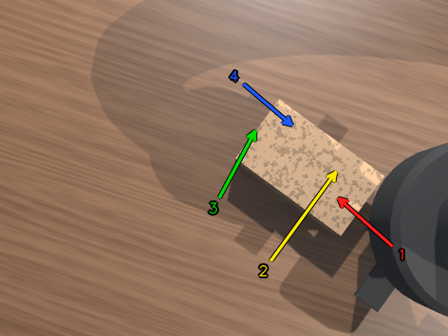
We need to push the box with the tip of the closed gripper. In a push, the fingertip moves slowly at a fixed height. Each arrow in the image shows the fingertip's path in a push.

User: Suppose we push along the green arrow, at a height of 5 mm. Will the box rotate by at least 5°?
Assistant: Yes.
